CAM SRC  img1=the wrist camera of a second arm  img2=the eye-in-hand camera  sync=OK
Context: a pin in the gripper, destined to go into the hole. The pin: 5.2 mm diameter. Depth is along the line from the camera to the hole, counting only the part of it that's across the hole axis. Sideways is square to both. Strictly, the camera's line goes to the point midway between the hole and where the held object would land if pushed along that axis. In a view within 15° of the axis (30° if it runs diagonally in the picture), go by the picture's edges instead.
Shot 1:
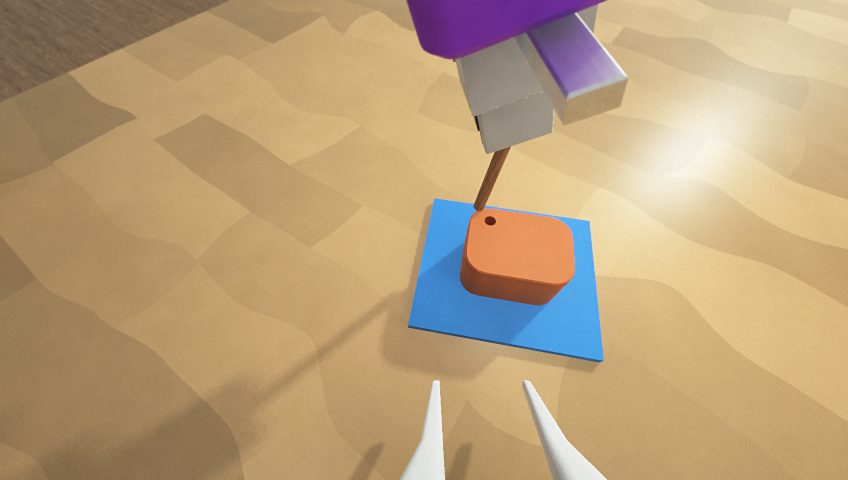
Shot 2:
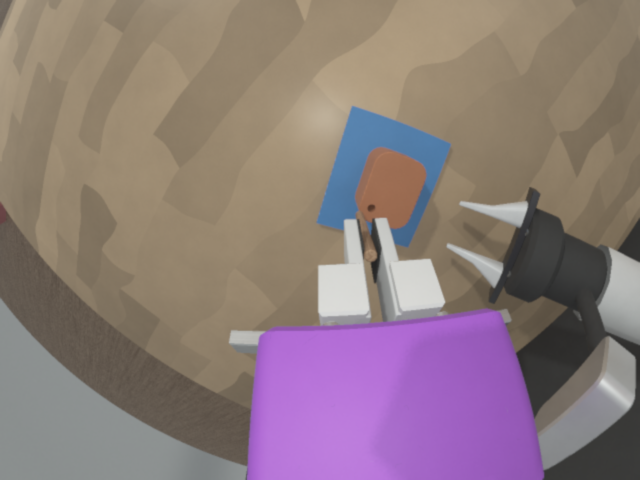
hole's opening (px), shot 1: (490, 220)
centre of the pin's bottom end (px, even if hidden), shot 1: (478, 207)
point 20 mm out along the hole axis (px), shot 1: (499, 193)
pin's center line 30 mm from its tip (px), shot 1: (498, 159)
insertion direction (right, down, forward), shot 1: [-0.01, 0.51, 0.86]
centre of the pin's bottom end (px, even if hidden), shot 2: (359, 214)
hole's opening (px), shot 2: (371, 208)
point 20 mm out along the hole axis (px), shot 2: (377, 220)
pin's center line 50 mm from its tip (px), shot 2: (366, 240)
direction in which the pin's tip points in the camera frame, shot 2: [0.06, -0.33, 0.94]
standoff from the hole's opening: 0 mm
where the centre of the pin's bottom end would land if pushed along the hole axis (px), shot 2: (359, 214)
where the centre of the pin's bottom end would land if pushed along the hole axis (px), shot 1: (478, 208)
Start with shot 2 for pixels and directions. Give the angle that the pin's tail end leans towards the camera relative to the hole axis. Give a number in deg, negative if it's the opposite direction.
+9
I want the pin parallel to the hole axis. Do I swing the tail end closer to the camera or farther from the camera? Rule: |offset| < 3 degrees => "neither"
farther
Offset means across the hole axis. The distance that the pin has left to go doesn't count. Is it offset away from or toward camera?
Away
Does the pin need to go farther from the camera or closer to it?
Closer to the camera, by 1 mm.
